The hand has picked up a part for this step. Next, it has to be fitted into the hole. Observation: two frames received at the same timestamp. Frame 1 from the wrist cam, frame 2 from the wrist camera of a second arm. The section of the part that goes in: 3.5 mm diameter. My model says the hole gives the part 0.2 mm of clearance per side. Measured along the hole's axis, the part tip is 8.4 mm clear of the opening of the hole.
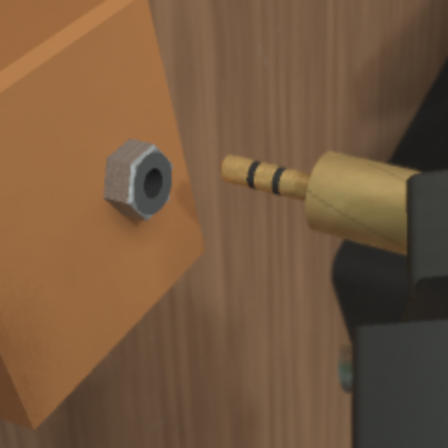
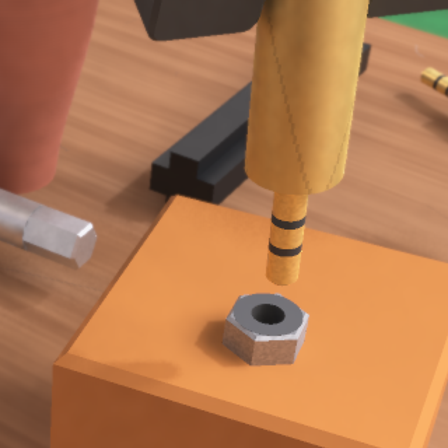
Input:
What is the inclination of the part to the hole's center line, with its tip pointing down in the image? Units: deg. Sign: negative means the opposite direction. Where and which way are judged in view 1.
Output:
-1
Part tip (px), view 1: (224, 167)
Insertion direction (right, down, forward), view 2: [-0.01, 0.76, 0.65]
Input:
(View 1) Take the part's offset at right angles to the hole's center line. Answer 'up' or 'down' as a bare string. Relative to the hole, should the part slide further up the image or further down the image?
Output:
down
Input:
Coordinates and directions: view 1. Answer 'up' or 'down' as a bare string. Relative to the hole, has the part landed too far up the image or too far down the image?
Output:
up
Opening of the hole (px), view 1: (153, 183)
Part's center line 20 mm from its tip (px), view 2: (300, 116)
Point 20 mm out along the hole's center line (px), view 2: (294, 165)
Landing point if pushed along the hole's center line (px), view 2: (270, 339)
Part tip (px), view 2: (281, 279)
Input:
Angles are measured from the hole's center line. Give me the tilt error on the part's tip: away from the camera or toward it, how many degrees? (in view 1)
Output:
Toward the camera, 3°
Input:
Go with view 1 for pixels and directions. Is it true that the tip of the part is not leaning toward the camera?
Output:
No
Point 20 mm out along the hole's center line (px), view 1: (289, 214)
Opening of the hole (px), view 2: (268, 314)
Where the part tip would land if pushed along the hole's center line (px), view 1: (169, 155)
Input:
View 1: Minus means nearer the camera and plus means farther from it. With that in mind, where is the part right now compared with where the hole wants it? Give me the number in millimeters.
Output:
+2.4 mm
